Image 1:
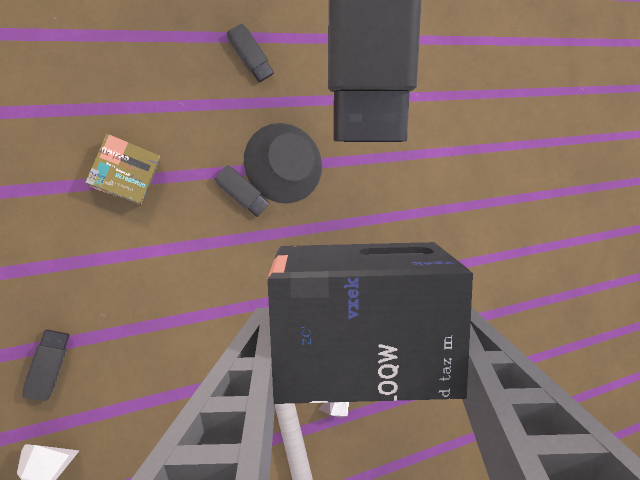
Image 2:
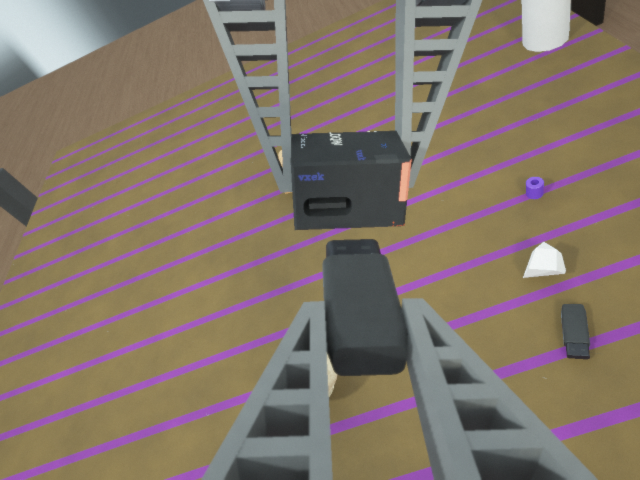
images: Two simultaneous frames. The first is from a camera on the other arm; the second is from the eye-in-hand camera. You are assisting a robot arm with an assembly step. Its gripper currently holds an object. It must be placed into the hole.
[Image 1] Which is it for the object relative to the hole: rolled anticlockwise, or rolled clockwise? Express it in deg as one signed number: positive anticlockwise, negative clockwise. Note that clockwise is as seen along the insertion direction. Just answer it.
0
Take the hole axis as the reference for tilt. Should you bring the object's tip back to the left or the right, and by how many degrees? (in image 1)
The right, 2°
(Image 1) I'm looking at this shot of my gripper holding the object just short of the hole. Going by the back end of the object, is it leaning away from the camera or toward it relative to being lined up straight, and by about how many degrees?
Toward the camera, 2°
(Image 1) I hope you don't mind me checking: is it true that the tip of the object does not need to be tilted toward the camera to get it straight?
No
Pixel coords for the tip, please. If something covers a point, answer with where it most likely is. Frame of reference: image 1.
(369, 141)
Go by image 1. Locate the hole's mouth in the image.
(396, 251)
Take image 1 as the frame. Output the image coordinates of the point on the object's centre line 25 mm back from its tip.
(373, 14)
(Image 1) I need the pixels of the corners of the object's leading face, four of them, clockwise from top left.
(332, 140), (403, 140), (409, 141), (334, 141)
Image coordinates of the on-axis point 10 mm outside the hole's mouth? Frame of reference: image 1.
(396, 207)
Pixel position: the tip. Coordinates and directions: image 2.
(352, 248)
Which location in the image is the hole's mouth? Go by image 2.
(327, 206)
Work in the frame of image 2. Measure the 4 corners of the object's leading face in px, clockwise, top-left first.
(325, 239), (378, 238), (377, 257), (326, 258)
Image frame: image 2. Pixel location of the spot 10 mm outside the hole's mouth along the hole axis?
(329, 221)
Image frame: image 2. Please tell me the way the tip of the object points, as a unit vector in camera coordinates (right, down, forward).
[-0.02, -0.52, 0.86]
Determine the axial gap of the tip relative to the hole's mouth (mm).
24 mm
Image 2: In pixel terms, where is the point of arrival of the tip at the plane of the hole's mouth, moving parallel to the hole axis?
(344, 208)
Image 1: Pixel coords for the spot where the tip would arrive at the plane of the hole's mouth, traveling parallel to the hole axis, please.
(369, 250)
